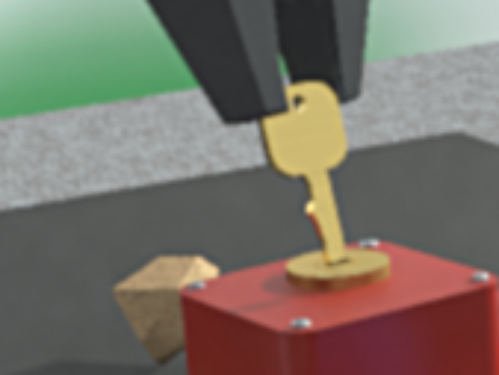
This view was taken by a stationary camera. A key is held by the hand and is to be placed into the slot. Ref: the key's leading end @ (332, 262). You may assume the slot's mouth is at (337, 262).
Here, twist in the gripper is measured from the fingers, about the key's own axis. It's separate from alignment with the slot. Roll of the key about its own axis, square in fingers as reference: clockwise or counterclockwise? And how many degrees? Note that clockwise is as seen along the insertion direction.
Hard to tell from this view: probably between 29 degrees clockwise and 20 degrees counterclockwise. I'd look again from closer, or from another side.
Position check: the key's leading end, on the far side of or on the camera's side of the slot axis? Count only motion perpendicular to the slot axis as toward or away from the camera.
Camera's side
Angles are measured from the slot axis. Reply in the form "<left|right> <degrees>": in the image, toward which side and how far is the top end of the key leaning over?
left 9
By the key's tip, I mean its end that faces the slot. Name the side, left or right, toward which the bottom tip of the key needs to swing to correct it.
left
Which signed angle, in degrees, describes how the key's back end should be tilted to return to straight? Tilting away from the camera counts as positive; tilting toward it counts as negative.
-14°
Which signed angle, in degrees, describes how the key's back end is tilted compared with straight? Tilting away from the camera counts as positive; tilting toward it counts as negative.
+14°
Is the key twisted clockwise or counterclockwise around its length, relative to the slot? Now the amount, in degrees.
Unclear from this view: somewhere between 23 degrees clockwise and 26 degrees counterclockwise. A closer look or another angle would help.
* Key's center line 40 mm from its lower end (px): (296, 108)
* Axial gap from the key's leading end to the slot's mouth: 3.3 mm
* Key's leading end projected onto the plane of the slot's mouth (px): (333, 274)
